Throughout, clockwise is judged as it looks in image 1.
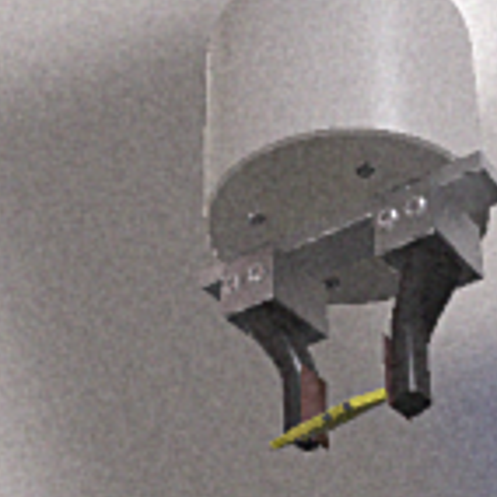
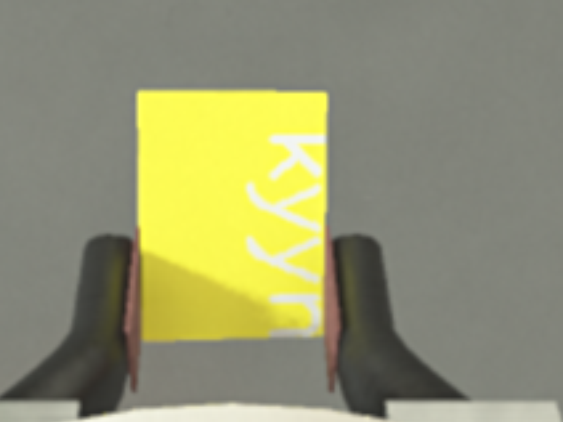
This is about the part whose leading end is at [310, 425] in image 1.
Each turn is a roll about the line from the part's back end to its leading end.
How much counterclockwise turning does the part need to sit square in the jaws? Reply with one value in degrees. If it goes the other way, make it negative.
-8
